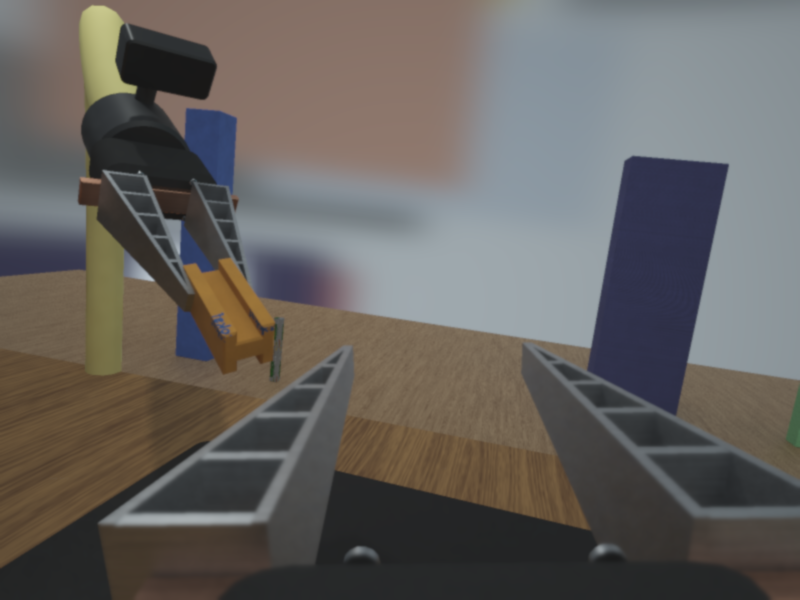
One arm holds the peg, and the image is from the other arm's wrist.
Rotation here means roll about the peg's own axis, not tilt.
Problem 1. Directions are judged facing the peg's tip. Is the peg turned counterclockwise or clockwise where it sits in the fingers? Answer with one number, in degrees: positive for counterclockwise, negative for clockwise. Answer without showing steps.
13
